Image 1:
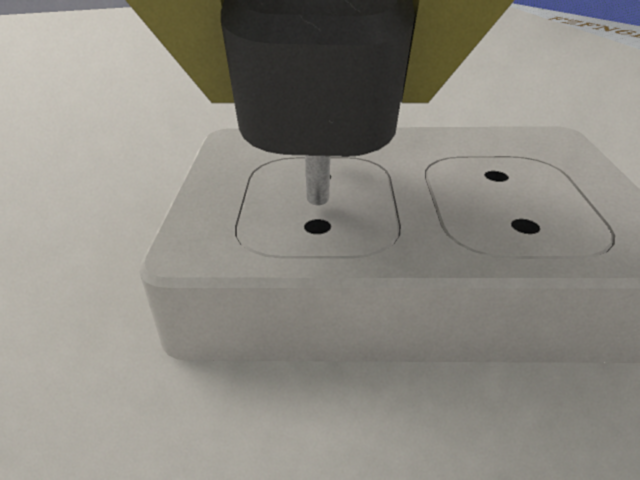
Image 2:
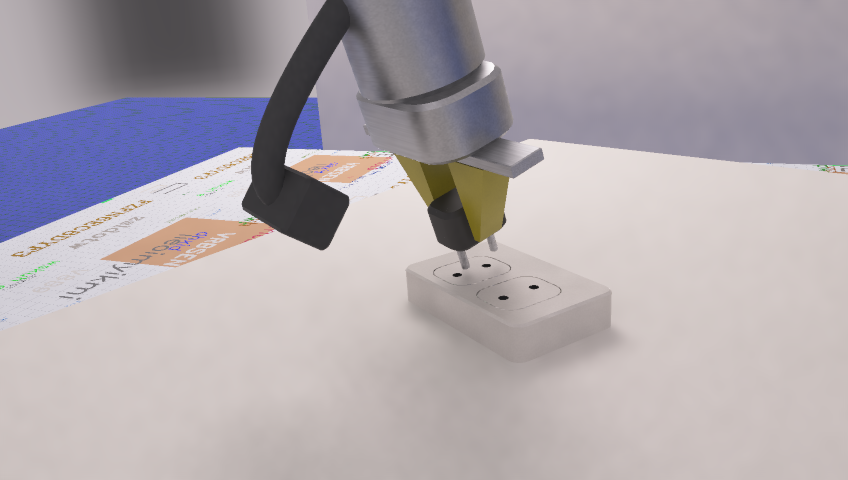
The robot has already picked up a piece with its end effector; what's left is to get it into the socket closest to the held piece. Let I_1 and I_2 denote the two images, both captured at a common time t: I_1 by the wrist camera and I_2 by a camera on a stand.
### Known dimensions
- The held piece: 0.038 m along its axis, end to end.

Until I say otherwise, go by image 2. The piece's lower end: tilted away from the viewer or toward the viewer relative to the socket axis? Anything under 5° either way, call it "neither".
Away

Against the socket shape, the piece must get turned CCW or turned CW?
CCW

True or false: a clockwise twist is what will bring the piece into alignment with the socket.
False

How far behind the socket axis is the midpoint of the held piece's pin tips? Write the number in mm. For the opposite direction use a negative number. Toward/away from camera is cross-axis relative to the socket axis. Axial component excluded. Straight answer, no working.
3.1

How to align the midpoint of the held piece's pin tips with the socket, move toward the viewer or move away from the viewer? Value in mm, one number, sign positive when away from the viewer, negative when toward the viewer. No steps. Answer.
-3.1

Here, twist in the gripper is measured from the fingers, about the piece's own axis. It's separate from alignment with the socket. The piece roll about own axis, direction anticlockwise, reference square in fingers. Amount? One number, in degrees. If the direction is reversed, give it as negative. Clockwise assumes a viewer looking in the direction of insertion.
-3

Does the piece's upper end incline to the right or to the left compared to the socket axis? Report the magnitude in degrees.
13° left
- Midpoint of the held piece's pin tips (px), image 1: (320, 164)
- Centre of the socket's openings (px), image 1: (318, 199)
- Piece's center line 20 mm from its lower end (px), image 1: (320, 77)
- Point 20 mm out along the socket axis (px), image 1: (316, 101)
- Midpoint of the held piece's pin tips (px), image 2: (480, 258)
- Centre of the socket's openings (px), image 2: (471, 270)
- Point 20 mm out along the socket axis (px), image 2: (470, 234)
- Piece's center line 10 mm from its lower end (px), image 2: (475, 242)
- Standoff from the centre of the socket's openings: 5.0 mm
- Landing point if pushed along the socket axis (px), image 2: (480, 267)
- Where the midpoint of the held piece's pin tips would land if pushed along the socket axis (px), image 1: (320, 185)

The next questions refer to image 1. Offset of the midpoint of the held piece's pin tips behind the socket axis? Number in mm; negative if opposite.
5.6

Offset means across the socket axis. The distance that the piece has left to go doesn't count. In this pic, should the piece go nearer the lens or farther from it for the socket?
Nearer
